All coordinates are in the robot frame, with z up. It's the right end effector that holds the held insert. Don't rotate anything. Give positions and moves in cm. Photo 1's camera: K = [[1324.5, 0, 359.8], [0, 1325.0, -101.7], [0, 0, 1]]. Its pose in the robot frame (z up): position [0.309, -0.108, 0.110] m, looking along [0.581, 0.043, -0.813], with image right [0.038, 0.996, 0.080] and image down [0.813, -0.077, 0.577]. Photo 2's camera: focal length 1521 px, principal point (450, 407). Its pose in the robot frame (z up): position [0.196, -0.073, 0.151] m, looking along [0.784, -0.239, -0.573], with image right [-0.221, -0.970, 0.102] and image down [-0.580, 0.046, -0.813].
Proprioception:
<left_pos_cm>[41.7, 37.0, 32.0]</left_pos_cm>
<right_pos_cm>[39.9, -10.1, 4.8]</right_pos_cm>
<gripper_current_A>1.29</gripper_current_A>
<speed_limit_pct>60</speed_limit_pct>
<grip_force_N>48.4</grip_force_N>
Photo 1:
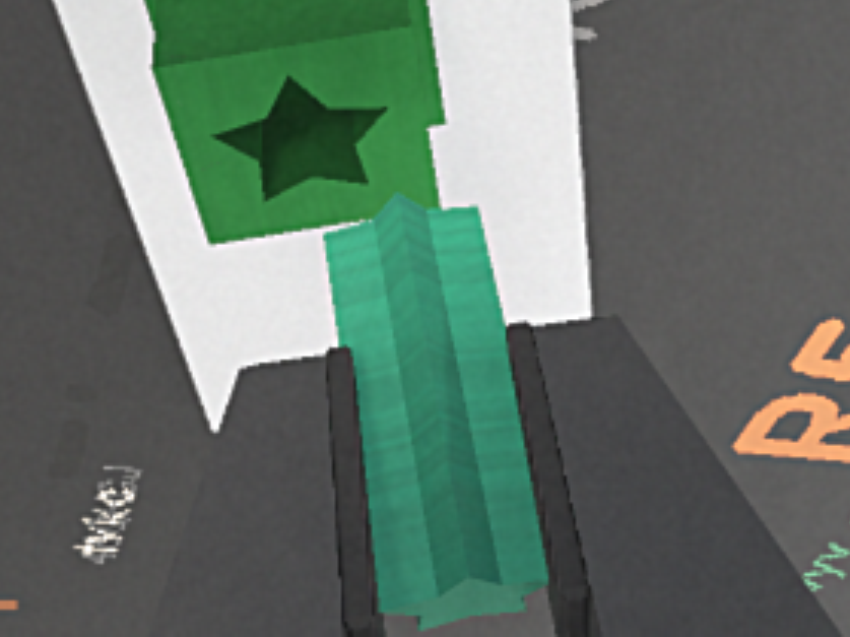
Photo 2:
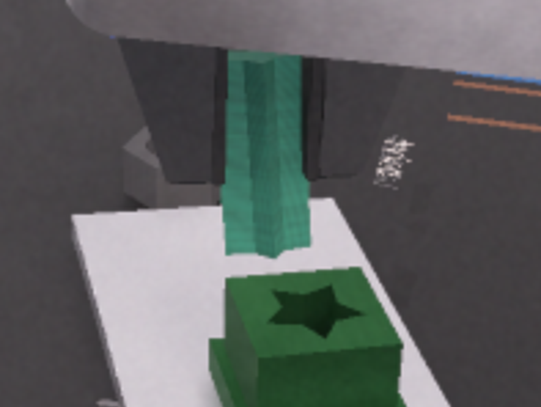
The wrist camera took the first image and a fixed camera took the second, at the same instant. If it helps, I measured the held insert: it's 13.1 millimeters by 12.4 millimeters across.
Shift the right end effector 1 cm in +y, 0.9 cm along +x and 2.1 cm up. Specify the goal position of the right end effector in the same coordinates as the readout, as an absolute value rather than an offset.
[40.8, -9.1, 6.9]
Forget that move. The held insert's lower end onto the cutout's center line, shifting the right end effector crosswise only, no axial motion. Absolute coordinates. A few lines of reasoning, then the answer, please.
Now at [39.9, -10.1, 4.8]
Move by [0.1, -0.8, 0.0]
x: 39.9 + 0.1 = 40.0
y: -10.1 - 0.8 = -10.9
z: 4.8 + 0.0 = 4.8
Answer: [40.0, -10.9, 4.8]
